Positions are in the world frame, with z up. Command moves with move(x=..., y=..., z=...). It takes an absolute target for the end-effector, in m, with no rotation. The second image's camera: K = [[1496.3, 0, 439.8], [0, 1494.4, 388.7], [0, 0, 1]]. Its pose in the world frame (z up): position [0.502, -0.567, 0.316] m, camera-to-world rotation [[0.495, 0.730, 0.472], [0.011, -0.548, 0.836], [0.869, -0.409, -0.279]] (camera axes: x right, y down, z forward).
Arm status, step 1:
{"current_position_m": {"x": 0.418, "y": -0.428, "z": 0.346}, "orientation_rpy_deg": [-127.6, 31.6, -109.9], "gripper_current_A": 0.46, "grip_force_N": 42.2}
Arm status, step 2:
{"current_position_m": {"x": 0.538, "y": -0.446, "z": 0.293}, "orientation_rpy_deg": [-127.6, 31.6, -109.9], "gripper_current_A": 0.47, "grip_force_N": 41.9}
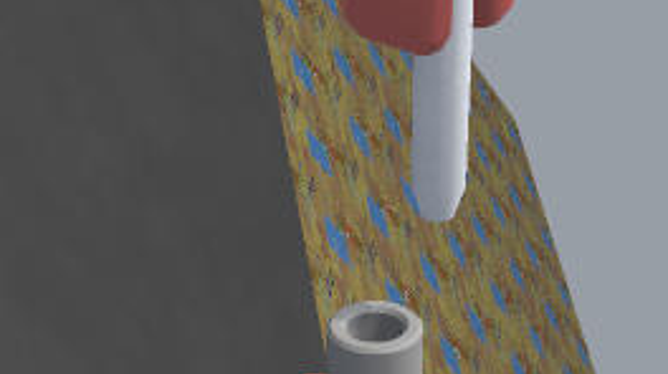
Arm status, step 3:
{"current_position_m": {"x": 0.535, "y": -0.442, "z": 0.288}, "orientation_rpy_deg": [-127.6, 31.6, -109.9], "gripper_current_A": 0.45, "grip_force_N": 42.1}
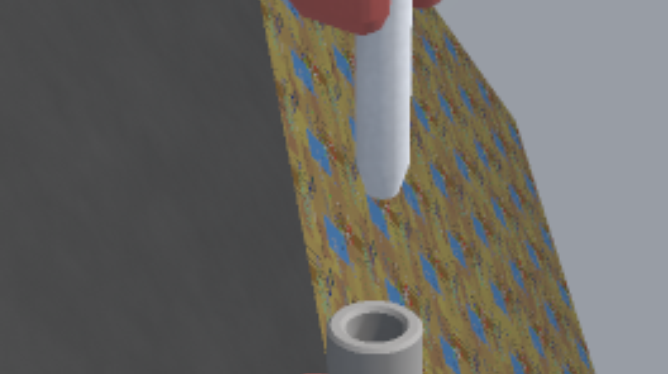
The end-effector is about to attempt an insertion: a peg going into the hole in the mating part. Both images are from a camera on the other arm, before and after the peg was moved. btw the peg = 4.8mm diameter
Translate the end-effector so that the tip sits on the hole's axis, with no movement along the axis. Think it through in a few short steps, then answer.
Now at {"x": 0.535, "y": -0.442, "z": 0.288}
Move by {"x": 0.000, "y": -0.004, "z": 0.000}
x: 0.535 + 0.000 = 0.535
y: -0.442 - 0.004 = -0.446
z: 0.288 + 0.000 = 0.288
=> move(x=0.535, y=-0.446, z=0.288)
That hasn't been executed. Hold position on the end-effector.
move(x=0.535, y=-0.442, z=0.288)
